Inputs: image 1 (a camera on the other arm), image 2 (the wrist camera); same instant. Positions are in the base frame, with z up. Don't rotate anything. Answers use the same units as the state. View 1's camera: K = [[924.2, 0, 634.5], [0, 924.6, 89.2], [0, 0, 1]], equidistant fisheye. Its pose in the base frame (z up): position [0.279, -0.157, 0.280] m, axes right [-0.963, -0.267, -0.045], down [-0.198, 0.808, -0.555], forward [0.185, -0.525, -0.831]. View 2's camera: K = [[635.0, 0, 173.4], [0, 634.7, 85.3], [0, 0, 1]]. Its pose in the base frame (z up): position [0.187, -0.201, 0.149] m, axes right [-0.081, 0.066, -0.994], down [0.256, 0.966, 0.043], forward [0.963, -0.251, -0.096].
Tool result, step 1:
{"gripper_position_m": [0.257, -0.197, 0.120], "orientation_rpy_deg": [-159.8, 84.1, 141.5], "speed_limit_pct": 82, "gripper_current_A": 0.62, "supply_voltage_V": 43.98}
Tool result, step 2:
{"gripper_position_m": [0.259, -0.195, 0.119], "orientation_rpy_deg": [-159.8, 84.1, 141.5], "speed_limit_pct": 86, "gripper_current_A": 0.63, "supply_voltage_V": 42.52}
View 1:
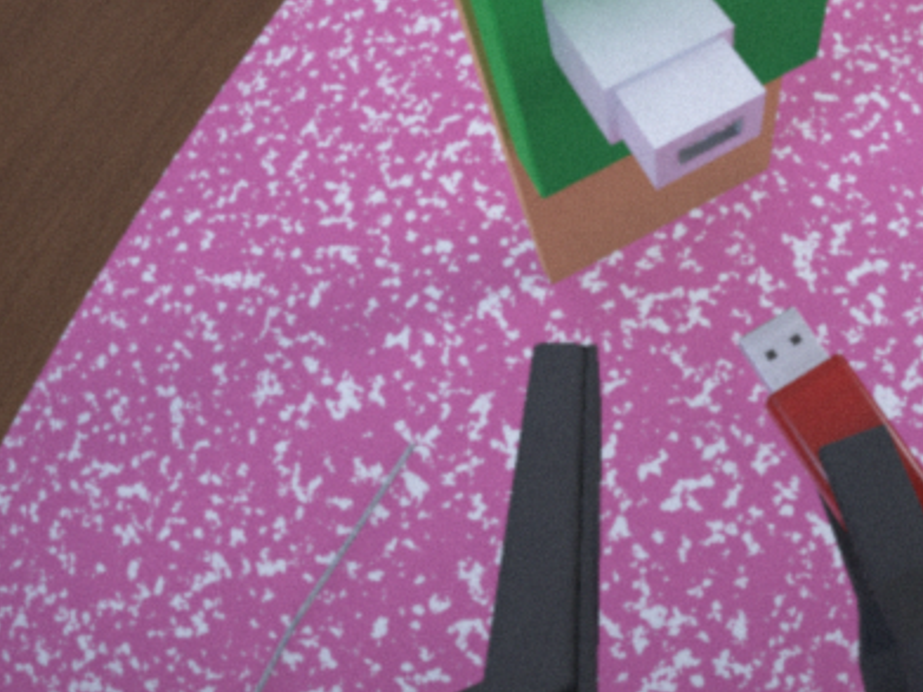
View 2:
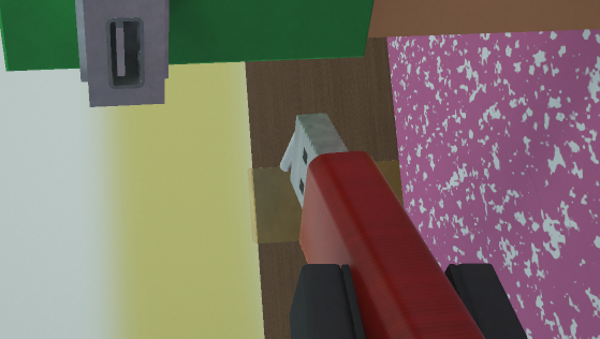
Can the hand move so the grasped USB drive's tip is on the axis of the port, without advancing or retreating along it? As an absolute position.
[0.257, -0.197, 0.145]
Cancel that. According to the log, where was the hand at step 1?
[0.257, -0.197, 0.120]
